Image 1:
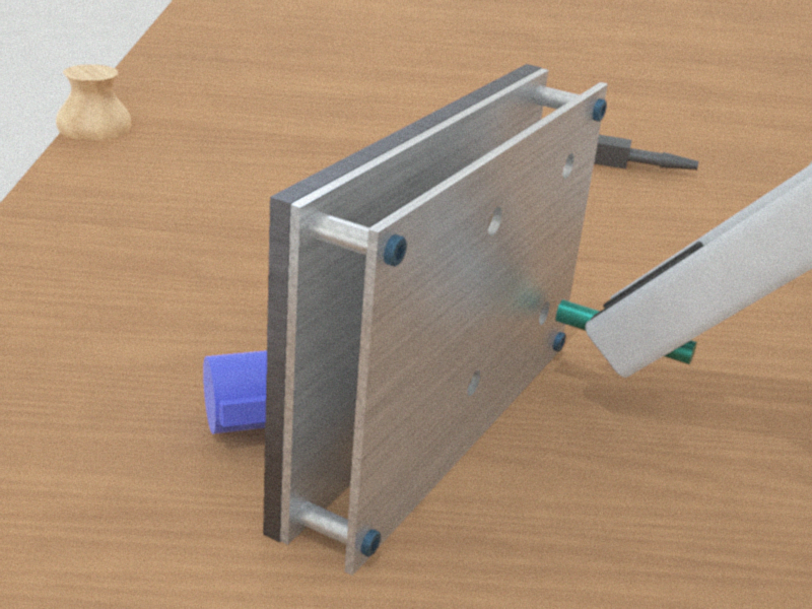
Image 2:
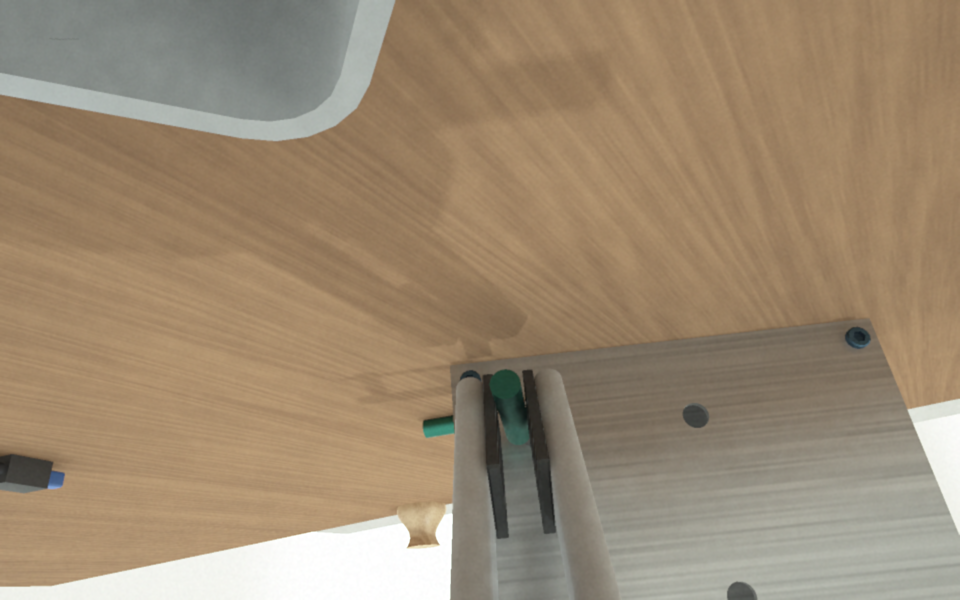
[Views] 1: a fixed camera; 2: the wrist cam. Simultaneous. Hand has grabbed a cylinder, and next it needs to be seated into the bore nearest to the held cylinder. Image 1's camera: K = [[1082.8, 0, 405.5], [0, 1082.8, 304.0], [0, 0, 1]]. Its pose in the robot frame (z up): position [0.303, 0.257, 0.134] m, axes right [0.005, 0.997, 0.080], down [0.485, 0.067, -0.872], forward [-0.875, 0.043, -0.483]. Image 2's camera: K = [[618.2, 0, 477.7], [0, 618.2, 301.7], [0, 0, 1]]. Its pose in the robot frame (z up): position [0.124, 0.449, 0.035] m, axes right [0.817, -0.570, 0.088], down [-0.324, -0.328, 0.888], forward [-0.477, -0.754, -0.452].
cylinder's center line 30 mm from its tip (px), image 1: (666, 344)
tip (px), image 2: (518, 432)
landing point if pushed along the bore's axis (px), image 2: (518, 435)
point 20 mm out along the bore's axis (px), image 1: (613, 336)
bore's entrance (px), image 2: (531, 433)
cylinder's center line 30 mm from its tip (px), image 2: (508, 395)
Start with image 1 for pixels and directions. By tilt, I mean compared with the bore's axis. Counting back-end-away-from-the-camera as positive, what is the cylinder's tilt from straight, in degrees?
3 degrees
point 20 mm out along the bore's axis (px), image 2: (531, 411)
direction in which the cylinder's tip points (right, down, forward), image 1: [-0.88, -0.30, 0.36]
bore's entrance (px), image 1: (544, 313)
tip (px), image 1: (559, 310)
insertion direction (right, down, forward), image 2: [0.08, 0.45, 0.89]
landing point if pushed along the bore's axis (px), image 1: (549, 307)
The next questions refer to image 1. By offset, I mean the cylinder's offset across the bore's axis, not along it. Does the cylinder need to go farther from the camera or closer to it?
Closer to the camera, by 3 mm.
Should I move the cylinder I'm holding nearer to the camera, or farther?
I should move it nearer.
